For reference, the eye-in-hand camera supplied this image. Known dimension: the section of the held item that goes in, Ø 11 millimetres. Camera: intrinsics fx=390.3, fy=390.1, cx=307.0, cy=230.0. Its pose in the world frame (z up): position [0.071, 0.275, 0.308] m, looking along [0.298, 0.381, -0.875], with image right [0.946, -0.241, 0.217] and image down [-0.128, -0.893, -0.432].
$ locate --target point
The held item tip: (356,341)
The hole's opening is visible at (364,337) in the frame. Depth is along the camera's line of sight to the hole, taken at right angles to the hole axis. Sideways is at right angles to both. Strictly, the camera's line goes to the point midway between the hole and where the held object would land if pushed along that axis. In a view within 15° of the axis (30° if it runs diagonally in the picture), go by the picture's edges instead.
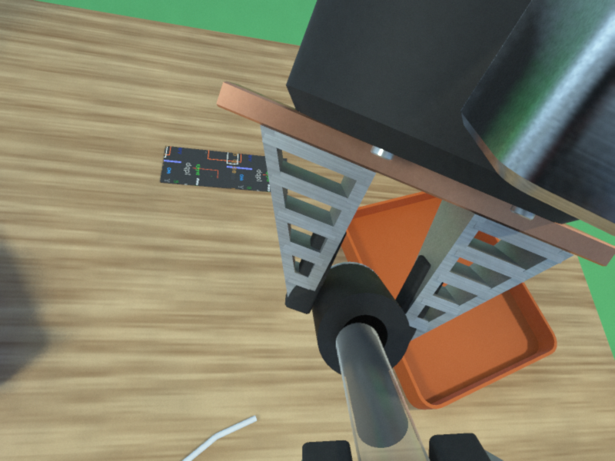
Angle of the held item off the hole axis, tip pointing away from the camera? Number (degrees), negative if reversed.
-1
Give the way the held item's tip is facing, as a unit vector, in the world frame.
[0.29, 0.59, -0.75]
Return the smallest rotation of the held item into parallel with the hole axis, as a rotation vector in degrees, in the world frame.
[-1, 1, 1]
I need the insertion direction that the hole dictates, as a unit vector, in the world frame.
[0.26, 0.58, -0.77]
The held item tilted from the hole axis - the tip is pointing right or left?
Right
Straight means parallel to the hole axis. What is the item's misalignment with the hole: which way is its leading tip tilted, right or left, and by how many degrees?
Right, 2 degrees
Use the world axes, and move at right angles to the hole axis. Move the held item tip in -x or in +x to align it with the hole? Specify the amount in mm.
+x, 2.0 mm
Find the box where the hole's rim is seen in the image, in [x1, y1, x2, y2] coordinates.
[340, 314, 387, 358]
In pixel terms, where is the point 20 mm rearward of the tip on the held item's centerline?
(372,391)
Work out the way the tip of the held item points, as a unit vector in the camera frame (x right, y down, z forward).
[-0.03, -0.24, 0.97]
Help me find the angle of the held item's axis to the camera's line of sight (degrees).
31°
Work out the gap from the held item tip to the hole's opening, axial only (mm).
1.6 mm
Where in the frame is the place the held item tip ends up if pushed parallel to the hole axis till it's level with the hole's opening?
(355,338)
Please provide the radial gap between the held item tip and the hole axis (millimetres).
2.1 mm
